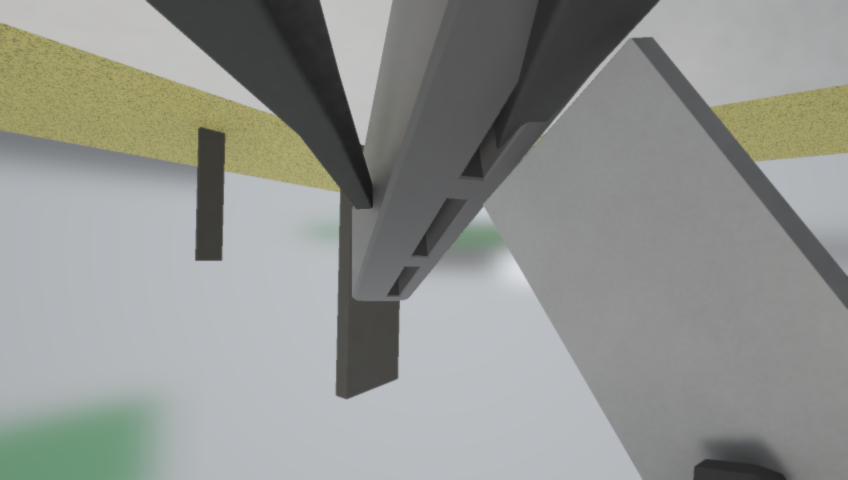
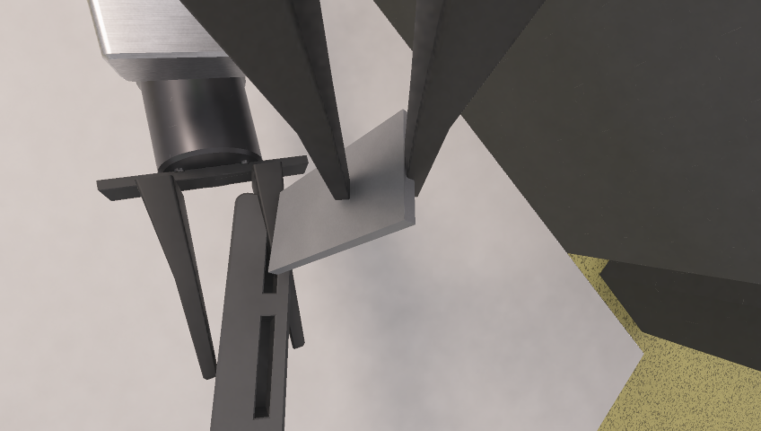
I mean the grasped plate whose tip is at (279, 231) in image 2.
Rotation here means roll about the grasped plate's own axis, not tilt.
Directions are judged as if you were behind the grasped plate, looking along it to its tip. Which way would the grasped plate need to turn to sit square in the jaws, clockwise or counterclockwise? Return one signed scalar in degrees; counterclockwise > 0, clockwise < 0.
+4.5

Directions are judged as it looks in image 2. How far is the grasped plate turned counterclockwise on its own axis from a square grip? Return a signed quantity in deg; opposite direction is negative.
-4.5

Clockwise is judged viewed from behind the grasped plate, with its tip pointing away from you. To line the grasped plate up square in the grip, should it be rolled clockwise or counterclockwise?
Counterclockwise
